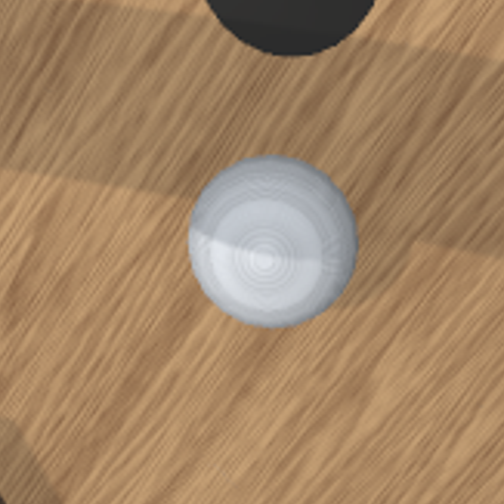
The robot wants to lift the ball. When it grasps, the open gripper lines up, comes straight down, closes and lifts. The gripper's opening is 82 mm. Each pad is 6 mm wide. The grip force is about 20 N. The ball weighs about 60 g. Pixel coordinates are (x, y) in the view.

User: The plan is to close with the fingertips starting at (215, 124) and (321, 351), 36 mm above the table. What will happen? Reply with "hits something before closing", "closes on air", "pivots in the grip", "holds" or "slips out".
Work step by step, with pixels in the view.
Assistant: Way in: clear.
The fingers overlap it by 22 mm from their tips.
Width at the pads: 54 mm
Once gripped, the pads press on it about 10° from head-on.
Weight: about 60 g
Center of mass: (273, 242), 0 mm horizontally from the middle of where it's gripped
The pads can hold that.
Answer: holds
